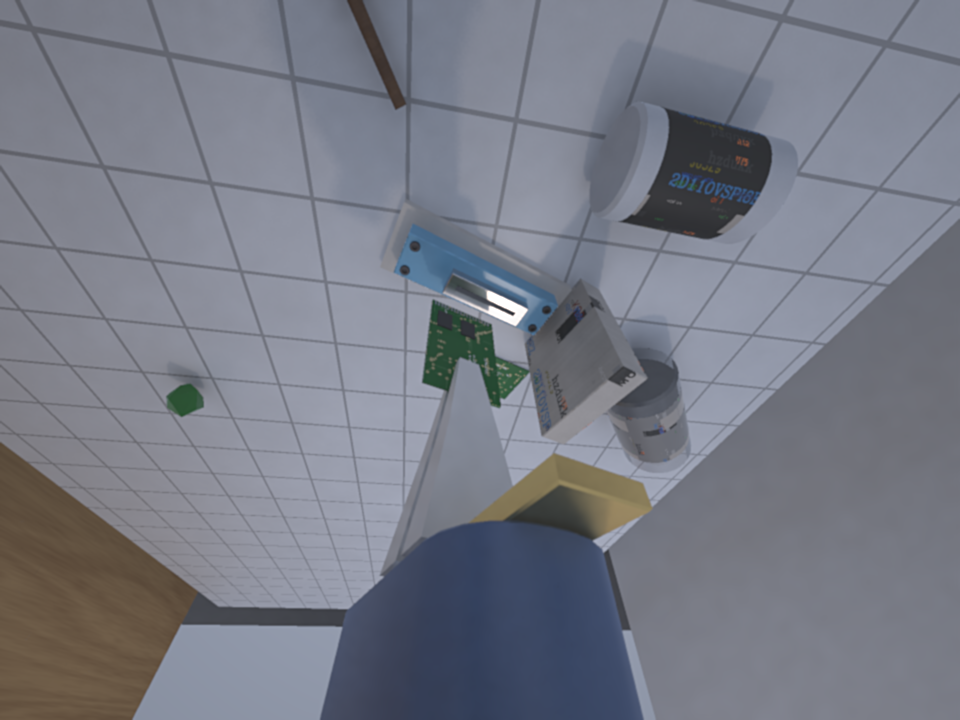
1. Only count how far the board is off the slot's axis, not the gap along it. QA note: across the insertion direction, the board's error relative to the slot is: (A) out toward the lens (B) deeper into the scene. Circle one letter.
B

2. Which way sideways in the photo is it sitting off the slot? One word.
left

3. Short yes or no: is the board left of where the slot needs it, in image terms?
Yes
